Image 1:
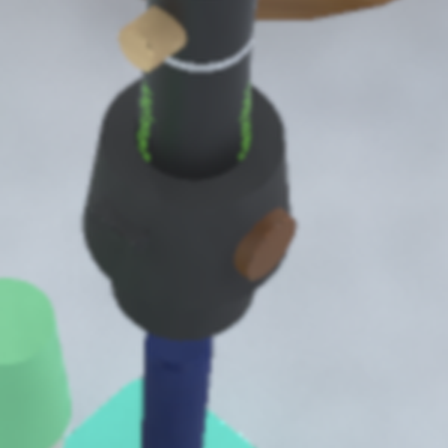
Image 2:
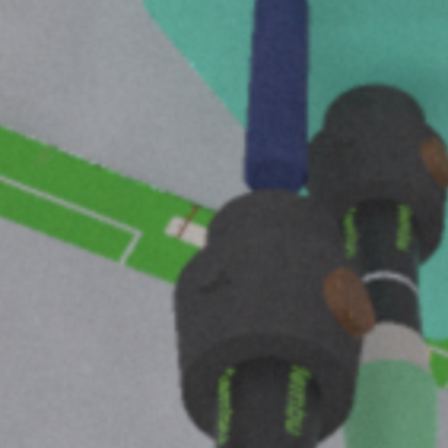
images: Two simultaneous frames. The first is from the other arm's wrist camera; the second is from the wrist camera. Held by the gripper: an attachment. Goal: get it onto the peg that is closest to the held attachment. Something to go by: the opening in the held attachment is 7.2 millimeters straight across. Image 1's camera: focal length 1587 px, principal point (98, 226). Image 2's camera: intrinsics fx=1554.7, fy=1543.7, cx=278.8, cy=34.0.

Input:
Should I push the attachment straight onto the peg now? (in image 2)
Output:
Yes. It's lined up and straight, so push it straight on.
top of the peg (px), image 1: (179, 339)
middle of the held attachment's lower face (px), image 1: (183, 281)
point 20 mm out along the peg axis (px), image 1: (187, 213)
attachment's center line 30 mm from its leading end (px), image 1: (197, 58)
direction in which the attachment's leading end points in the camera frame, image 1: [0.00, 0.60, 0.80]
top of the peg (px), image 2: (275, 179)
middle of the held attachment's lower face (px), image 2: (273, 239)
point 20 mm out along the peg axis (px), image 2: (270, 312)
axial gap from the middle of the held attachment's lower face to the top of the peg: 9.7 mm
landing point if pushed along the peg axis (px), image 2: (275, 179)
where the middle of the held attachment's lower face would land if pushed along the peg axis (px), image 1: (179, 339)
